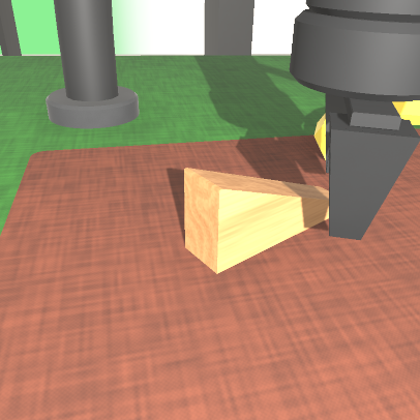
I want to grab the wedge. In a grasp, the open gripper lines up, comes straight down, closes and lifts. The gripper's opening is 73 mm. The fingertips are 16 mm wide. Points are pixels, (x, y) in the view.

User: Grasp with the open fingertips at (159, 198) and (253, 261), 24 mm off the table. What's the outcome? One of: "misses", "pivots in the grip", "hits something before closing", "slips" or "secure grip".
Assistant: secure grip
